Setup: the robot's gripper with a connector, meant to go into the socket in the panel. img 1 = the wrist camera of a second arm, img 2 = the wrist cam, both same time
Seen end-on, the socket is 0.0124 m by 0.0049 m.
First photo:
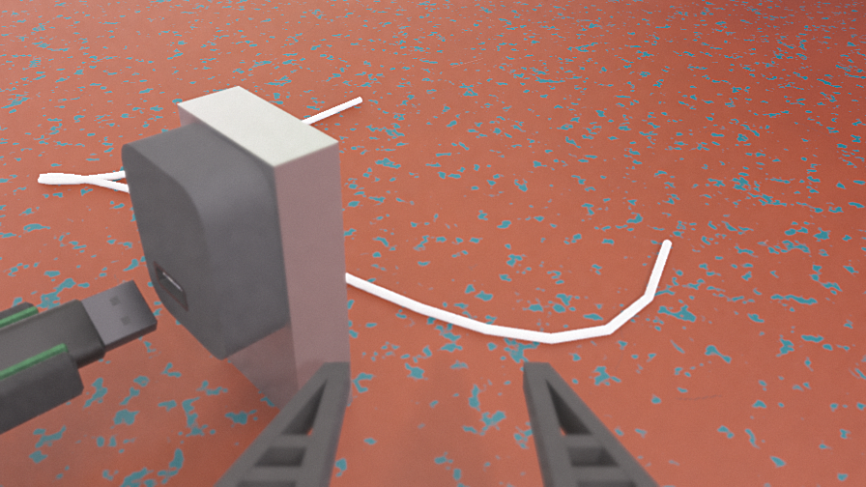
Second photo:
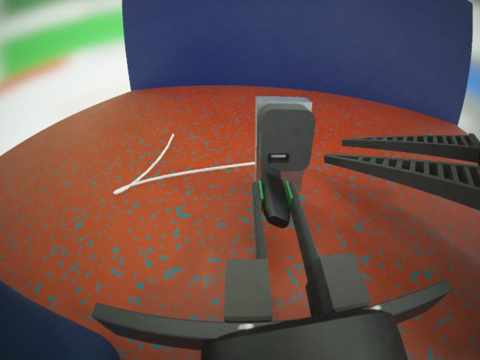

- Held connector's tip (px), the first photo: (145, 304)
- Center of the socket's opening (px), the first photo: (170, 285)
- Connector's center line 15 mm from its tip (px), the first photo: (77, 333)
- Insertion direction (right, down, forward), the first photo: [0.72, -0.38, 0.58]
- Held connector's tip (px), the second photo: (270, 169)
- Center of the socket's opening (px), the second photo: (278, 158)
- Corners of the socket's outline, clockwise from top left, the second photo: (269, 154), (288, 154), (287, 161), (268, 161)
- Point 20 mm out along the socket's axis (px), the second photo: (283, 174)
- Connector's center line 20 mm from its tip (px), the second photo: (273, 187)
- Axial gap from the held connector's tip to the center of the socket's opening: 4.5 mm
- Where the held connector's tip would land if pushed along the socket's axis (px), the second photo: (269, 166)
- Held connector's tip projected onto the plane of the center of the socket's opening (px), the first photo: (163, 296)
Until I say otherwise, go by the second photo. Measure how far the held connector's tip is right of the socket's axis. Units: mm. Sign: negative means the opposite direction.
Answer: -7.2
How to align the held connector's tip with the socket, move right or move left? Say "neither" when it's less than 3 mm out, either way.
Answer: Right
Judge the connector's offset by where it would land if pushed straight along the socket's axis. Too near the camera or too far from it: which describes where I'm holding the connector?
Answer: Too far from it.
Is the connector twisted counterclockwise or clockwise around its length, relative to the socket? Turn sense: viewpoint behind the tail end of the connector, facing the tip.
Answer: Clockwise
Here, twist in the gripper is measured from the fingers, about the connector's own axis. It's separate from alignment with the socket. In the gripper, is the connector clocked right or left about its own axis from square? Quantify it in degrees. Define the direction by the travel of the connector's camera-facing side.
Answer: 28° right
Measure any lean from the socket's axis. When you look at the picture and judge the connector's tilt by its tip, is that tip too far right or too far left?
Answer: The tip is too far right.
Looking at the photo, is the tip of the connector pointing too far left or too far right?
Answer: It's pointing too far right.
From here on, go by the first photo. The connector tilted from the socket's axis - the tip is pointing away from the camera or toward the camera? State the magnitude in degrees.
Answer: 2° toward
